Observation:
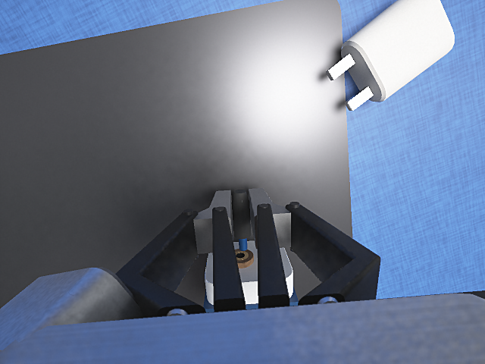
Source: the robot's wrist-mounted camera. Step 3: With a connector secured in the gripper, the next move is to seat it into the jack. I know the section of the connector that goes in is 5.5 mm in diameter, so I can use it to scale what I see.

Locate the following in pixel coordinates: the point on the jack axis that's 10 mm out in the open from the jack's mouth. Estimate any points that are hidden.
[239, 242]
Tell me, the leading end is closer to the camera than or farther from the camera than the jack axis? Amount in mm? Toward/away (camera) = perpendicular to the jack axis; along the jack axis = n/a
0.3 mm farther
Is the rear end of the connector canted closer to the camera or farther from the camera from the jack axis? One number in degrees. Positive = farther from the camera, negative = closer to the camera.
0
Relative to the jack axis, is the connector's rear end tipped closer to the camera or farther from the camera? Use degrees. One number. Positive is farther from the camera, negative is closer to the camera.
0
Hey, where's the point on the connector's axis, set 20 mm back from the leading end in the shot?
[241, 221]
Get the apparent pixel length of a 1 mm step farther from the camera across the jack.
0.9
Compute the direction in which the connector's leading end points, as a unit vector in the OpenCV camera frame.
[0.05, 0.96, 0.29]
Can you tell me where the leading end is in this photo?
[243, 249]
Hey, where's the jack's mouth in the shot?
[240, 255]
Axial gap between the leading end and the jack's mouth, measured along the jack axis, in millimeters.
4.1 mm
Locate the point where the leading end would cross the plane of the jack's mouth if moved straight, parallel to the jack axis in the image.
[243, 254]
